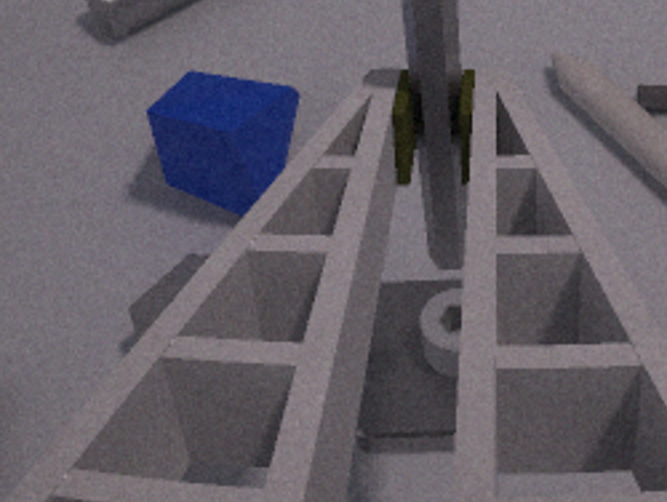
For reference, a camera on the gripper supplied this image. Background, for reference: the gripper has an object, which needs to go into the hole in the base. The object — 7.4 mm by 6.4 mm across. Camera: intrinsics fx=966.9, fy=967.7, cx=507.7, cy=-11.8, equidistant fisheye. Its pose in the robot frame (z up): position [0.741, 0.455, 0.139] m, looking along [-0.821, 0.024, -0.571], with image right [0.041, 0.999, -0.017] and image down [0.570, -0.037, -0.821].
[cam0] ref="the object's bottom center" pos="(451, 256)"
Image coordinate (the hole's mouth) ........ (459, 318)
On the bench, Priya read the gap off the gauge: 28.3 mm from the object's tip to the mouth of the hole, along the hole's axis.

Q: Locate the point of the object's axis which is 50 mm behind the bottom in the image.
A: (430, 17)
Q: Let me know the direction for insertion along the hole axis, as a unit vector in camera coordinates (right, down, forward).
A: [0.02, 0.82, 0.57]
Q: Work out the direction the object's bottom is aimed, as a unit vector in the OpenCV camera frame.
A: [0.02, 0.82, 0.57]
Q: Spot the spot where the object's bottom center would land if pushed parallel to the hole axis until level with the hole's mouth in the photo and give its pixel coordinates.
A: (459, 349)
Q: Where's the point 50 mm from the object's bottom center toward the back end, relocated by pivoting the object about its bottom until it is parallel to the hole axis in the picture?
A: (430, 17)
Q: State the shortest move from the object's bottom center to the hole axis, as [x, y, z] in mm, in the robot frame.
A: [-7.3, -0.1, 0.0]
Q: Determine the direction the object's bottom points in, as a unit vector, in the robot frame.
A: [0.00, 0.00, -1.00]
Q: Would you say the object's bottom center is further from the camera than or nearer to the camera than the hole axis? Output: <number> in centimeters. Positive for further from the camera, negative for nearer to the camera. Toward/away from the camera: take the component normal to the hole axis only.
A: -0.7
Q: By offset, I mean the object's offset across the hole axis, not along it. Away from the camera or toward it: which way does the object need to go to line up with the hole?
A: away
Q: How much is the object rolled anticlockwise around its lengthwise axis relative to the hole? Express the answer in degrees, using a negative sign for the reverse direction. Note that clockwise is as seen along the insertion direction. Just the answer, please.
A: -3
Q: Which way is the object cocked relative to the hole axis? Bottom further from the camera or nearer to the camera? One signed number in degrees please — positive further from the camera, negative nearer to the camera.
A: 0
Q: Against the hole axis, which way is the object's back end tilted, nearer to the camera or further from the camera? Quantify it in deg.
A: 0°
